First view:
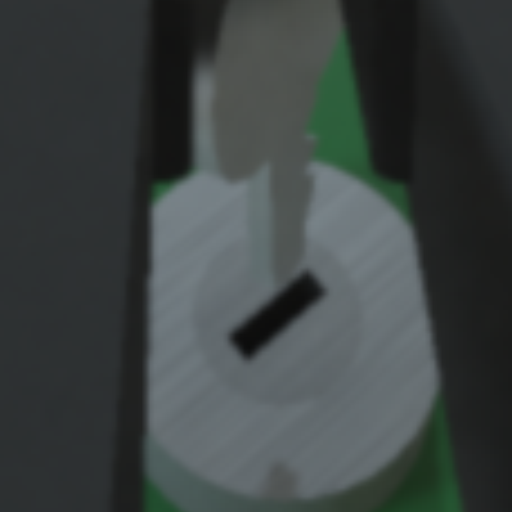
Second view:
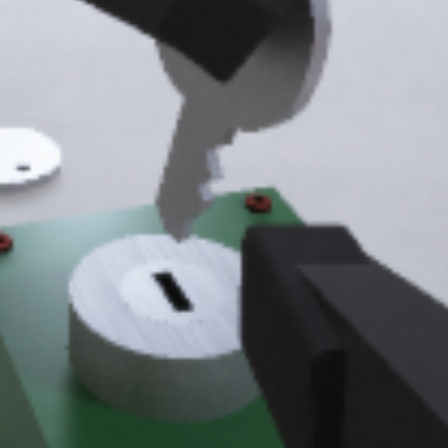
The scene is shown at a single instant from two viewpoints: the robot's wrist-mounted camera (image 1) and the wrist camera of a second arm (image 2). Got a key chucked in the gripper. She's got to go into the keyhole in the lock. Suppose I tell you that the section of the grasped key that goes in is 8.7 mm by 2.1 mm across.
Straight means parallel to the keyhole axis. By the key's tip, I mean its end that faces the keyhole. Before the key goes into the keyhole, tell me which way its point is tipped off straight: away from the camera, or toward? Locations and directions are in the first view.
Toward

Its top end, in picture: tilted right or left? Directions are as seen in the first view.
left

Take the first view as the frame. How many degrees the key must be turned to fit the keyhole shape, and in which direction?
22° clockwise

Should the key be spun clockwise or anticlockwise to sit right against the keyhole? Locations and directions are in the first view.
clockwise
